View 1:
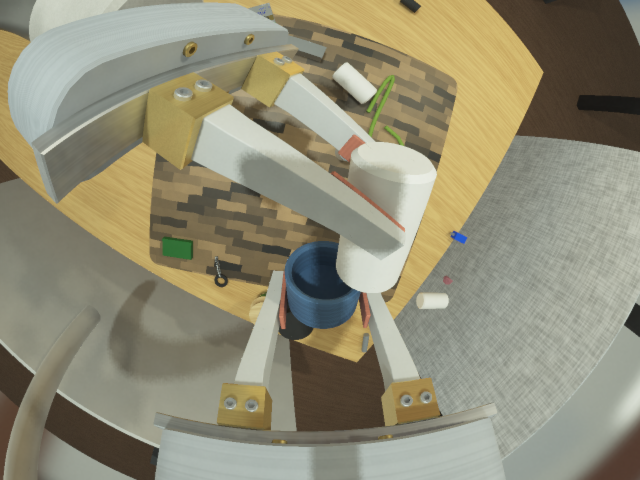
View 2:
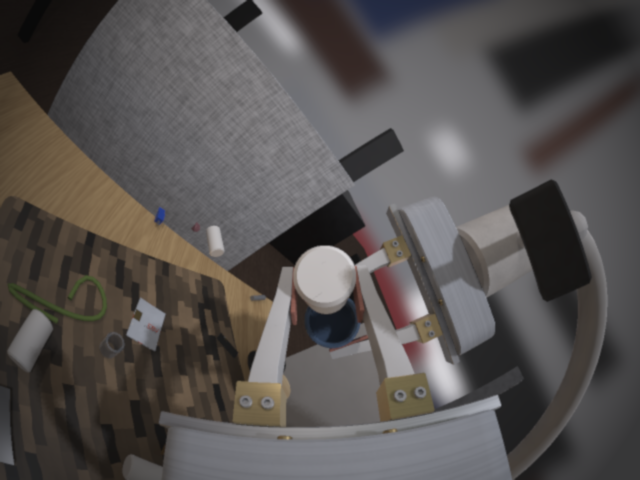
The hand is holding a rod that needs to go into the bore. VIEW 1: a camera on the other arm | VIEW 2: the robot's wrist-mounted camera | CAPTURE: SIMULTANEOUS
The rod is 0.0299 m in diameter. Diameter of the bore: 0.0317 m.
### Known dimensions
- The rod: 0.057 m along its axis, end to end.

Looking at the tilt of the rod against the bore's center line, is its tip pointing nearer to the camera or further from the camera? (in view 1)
nearer
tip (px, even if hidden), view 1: (367, 270)
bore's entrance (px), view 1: (325, 269)
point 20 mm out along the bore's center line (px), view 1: (327, 239)
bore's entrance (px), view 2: (332, 320)
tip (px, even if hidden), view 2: (326, 292)
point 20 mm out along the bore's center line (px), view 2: (334, 319)
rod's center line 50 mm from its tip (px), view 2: (324, 277)
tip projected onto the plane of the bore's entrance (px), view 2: (326, 292)
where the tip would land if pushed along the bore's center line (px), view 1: (366, 273)
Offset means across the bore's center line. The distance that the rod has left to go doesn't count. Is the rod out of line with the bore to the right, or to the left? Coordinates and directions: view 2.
left
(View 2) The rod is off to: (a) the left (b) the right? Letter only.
a
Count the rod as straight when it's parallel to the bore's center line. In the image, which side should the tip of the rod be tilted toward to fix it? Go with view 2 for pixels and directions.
Left
